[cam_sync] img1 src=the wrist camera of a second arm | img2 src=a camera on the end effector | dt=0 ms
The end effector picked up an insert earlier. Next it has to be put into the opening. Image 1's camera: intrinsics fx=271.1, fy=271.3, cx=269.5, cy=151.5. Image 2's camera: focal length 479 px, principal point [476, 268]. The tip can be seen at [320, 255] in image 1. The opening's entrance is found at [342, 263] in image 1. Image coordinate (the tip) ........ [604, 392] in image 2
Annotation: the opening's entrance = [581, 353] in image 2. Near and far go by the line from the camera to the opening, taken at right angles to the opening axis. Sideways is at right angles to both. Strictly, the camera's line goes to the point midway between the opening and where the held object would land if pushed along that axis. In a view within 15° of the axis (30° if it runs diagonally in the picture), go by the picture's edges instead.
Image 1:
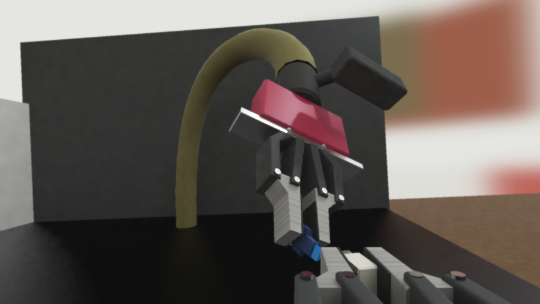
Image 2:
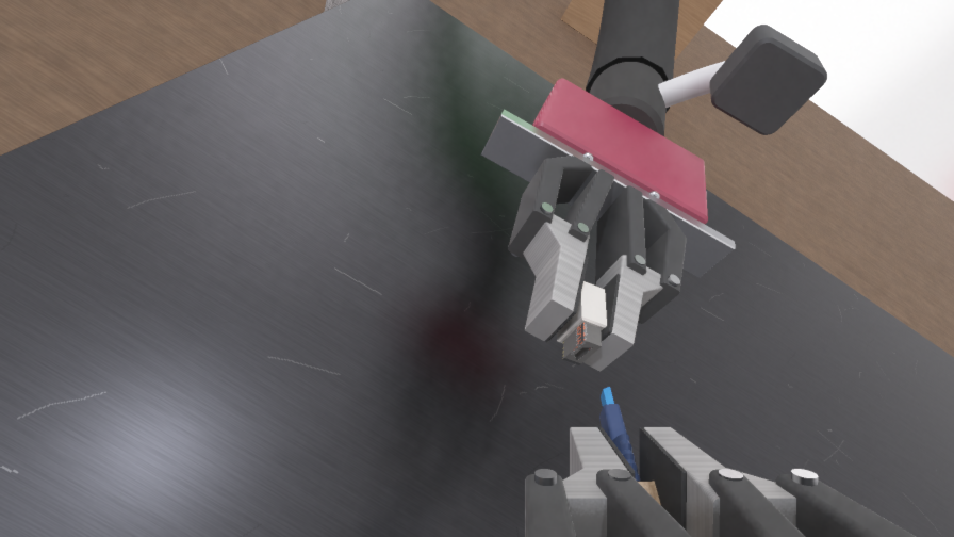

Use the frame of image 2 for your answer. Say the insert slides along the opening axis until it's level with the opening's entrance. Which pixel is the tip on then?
[602, 360]
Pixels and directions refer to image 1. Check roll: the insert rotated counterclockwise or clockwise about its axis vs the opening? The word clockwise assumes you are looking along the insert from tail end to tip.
counterclockwise
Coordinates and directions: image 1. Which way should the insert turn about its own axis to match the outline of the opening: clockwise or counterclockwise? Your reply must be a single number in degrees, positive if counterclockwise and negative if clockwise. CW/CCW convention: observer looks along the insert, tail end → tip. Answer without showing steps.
-22.9
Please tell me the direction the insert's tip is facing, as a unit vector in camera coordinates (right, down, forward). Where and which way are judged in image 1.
[0.33, 0.08, -0.94]
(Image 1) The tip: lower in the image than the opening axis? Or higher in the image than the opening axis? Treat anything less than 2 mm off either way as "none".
lower
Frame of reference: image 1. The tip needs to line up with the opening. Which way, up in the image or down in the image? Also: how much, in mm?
up, 5 mm
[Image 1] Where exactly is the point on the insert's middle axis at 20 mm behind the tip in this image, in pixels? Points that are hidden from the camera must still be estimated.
[303, 241]
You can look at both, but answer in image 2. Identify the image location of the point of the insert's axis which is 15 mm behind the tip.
[615, 439]
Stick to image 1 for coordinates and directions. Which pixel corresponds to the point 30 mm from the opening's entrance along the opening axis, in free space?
[321, 244]
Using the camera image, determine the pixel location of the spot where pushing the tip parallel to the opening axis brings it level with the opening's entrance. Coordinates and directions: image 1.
[328, 264]
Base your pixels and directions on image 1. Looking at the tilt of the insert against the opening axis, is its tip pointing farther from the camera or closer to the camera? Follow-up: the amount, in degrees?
farther, 9.1°
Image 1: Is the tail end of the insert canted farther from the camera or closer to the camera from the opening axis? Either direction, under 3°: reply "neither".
closer
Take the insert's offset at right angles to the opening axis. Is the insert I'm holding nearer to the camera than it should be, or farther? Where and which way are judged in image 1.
It's nearer than it should be.
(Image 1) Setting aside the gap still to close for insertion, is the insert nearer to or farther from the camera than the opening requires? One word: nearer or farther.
nearer
